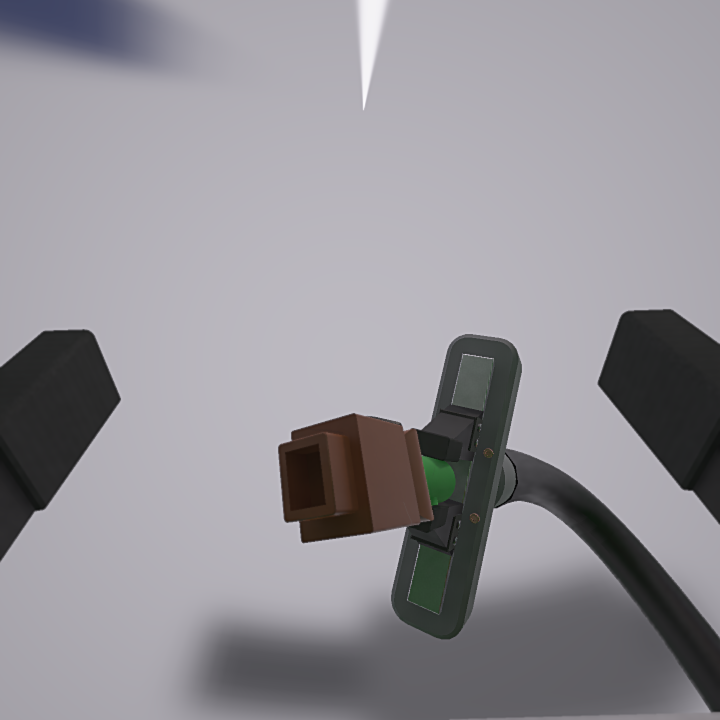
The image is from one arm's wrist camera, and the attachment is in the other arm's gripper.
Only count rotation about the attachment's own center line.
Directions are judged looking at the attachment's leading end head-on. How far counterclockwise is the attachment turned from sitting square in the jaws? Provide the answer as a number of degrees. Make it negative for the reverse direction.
26

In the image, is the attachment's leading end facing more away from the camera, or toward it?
toward
